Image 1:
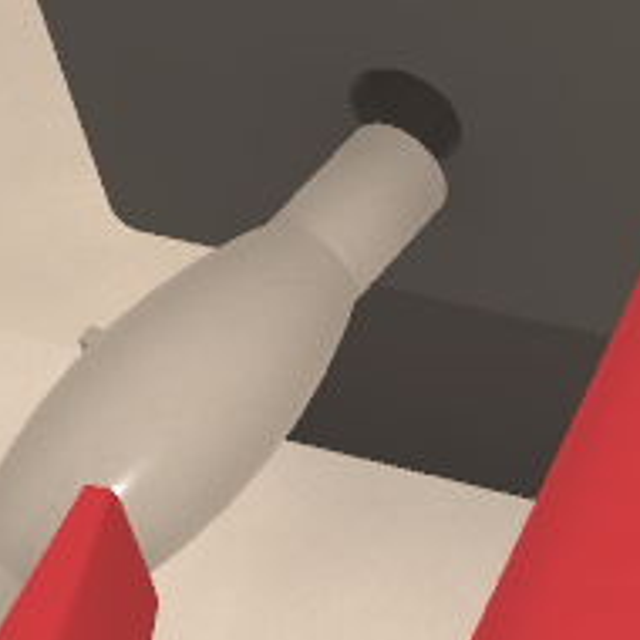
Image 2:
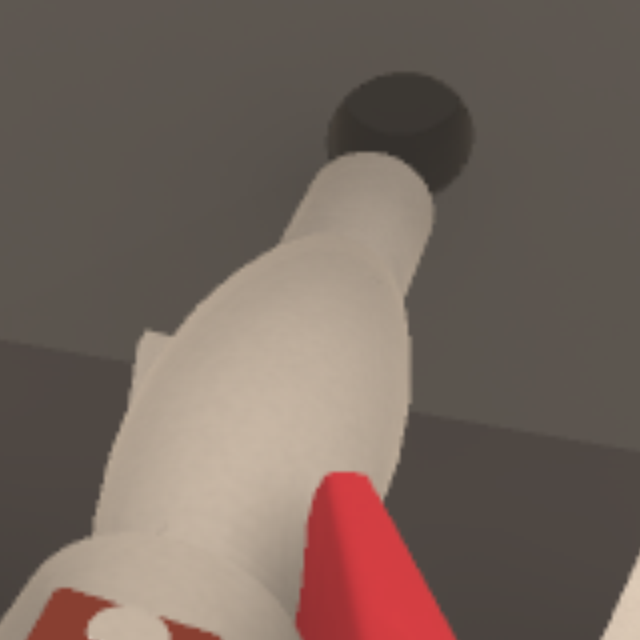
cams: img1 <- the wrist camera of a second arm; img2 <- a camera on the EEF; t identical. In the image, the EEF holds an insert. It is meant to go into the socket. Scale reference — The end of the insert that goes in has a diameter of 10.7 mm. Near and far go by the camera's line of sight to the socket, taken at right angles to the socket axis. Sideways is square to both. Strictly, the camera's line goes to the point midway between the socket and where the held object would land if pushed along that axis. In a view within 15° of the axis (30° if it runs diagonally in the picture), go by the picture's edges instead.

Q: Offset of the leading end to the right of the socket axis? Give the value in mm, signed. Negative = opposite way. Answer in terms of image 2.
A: -1.9
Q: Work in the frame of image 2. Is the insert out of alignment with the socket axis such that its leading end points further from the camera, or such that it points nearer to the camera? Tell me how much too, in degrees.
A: 2° further
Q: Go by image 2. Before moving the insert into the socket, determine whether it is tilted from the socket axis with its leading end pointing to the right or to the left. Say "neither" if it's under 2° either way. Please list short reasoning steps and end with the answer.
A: Leading end at (369, 210)
50 mm back along its center line: (200, 570)
If it were straight, that would be at (332, 608)
The difference has a component of 134.2 px to the left
At about 16.3 px/mm, that's 134.2 / 16.3 = 8.2 mm
Its tail end leans asin(8.2 / 50) = 9° that way, so its leading end points to the right
Answer: right
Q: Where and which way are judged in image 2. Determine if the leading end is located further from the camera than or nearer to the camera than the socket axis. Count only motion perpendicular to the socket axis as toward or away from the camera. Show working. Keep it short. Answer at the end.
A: Image 2: leading end at (369, 210), socket at (399, 140)
Image 1: leading end at (401, 165), socket at (405, 115)
Let g be the gap along the axis, d the offset away from image 2's camera, and s the offset to the right in image 2
s ≈ -1.9 mm
In image 2 it looks 5.5 mm out along the axis: 0.44 g + 0.9 d + 0.01 s = 5.5
In image 1 it looks 4.2 mm out along the axis: 0.78 g + 0.47 d - 0.41 s = 4.2
Solving: g = 1.0 mm, d = 5.7 mm
Answer: further
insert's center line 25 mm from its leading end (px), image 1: (240, 338)
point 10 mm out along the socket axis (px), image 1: (358, 187)
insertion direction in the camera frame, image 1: [0.32, -0.69, 0.65]
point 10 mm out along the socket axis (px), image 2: (395, 201)
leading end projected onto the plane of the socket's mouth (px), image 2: (370, 204)
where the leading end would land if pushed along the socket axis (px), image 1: (406, 158)
